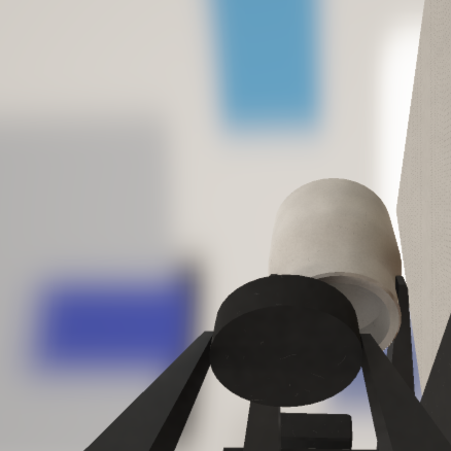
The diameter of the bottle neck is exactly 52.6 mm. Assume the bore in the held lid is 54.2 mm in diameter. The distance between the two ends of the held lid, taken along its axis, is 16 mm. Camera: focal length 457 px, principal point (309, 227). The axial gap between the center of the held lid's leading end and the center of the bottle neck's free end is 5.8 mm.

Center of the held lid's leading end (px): (287, 328)
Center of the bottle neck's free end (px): (338, 323)
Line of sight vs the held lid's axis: 47°
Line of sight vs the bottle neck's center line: 44°
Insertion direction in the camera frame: [0.01, -0.53, 0.85]
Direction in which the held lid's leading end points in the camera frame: [-0.03, -0.57, 0.82]
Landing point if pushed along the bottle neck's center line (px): (287, 318)
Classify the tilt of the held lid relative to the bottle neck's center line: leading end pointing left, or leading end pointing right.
Left
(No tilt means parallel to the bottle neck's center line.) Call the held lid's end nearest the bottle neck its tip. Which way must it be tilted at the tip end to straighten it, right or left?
right
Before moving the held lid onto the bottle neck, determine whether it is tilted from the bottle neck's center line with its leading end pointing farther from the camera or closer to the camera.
Closer
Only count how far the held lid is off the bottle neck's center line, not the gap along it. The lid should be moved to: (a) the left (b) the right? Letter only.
b
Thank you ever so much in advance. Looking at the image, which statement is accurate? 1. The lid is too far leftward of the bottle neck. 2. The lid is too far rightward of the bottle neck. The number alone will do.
1
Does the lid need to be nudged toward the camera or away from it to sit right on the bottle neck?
Away from it
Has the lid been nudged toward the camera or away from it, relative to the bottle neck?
Toward it
